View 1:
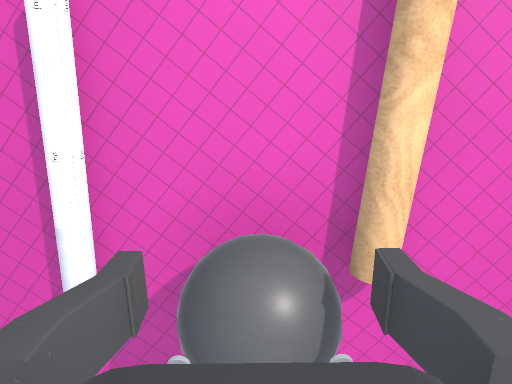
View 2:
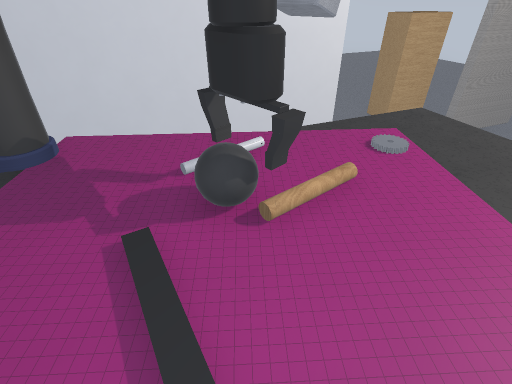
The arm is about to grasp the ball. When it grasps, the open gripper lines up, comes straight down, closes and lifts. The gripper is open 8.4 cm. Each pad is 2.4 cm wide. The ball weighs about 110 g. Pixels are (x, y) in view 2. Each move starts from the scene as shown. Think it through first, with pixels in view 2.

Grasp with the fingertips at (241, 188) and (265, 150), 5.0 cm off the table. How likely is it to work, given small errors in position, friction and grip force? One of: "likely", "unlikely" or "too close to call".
Way in: clear.
The fingers overlap it by 1.4 cm from their tips.
They meet a corner or a slope.
That's too steep for friction to hold.
Answer: unlikely

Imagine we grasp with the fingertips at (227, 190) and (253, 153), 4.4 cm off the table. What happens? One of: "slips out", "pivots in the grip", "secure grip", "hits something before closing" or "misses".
Way in: clear.
The fingers overlap it by 2.7 cm from their tips.
Width at the pads: 6.6 cm
Once gripped, the pads press on it about 15° from head-on.
Weight: about 110 g
Center of mass: (226, 174), 1.8 cm horizontally from the middle of where it's gripped
The pads can hold that.
Answer: secure grip
